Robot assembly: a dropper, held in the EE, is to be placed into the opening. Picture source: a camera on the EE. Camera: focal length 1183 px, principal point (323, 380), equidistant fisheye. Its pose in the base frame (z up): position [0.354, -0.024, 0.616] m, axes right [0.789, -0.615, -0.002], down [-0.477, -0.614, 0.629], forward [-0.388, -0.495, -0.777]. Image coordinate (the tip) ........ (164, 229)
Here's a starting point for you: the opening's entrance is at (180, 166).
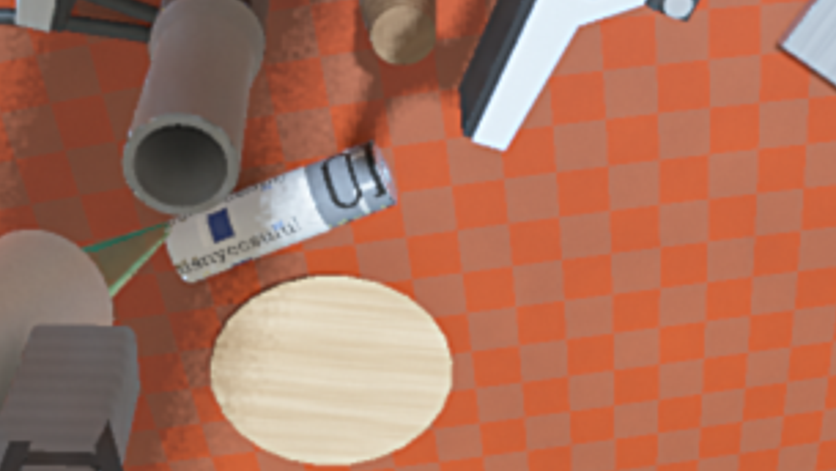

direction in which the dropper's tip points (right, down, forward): [0.21, -0.32, 0.92]
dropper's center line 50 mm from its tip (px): (28, 315)
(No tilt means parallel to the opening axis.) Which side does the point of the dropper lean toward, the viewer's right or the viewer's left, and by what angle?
The viewer's right, 17°
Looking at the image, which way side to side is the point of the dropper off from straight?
Right
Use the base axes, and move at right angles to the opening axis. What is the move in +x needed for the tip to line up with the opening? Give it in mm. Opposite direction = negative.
-1
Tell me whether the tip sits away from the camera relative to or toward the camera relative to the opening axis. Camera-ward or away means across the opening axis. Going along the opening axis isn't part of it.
toward
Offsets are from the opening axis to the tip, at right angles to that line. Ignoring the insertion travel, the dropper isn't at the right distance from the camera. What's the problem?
It's too close to the camera.
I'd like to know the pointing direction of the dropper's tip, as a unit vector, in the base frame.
[-0.03, -0.39, -0.92]
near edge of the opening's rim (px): (189, 125)
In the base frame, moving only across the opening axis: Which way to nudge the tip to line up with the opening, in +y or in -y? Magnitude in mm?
-y, 1 mm
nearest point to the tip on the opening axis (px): (165, 236)
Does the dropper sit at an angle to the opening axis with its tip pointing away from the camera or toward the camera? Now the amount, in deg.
away, 16°
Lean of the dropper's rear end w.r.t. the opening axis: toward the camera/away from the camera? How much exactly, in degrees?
toward, 16°
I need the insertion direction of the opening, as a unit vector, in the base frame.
[0.00, 0.00, -1.00]
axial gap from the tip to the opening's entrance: 24 mm
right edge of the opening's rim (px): (227, 176)
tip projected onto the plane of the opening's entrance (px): (179, 159)
